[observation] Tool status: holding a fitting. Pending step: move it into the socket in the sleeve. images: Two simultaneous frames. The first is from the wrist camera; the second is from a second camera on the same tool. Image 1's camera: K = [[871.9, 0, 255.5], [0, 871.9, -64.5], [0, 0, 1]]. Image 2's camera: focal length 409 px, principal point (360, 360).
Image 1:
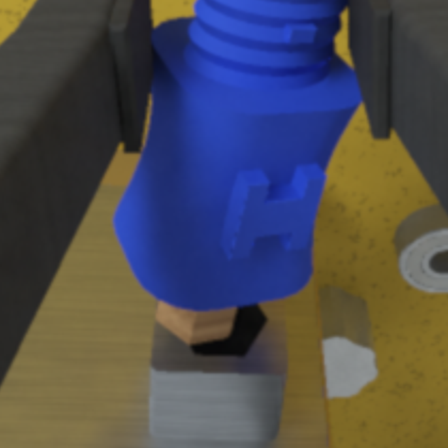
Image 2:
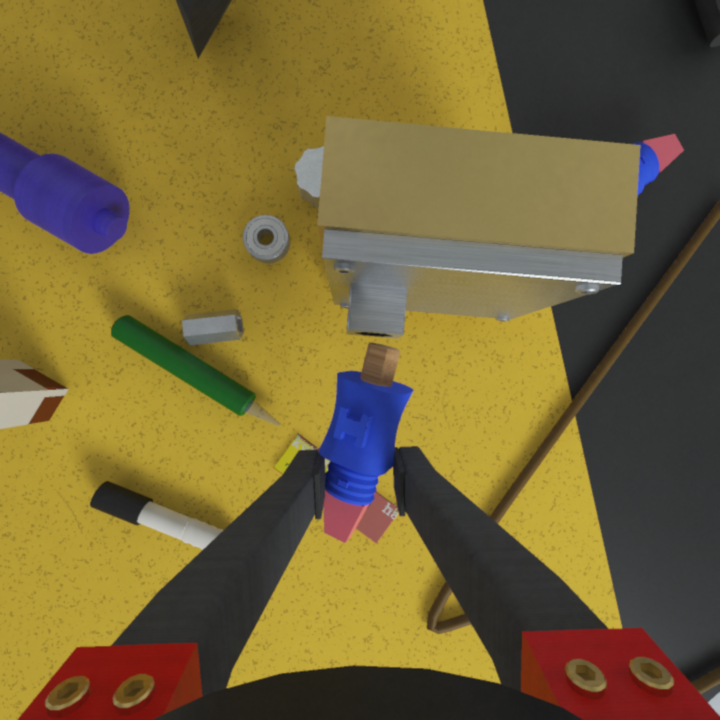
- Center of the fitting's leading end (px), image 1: (194, 313)
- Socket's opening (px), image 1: (220, 318)
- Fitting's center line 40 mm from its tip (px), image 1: (260, 53)
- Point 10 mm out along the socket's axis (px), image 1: (224, 269)
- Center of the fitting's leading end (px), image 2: (384, 346)
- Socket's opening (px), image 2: (373, 334)
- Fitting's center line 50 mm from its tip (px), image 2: (349, 486)
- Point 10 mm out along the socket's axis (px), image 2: (371, 364)
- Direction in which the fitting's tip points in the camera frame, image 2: [0.23, -0.96, -0.14]
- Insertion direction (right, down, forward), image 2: [0.08, -1.00, 0.03]
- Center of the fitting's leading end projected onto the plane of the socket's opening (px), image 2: (385, 334)
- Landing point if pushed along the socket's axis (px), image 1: (193, 331)

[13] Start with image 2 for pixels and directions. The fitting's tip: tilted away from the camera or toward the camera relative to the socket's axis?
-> Toward

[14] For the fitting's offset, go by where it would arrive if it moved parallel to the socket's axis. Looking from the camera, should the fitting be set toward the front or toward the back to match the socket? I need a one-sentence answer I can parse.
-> It should be set toward the back.

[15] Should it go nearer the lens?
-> No

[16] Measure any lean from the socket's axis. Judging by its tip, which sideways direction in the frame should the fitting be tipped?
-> Left

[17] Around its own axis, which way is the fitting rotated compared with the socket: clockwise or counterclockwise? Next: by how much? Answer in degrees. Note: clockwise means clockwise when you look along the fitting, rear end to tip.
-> Counterclockwise, 23°

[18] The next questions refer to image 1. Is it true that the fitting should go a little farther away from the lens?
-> Yes

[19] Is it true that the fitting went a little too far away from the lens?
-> No
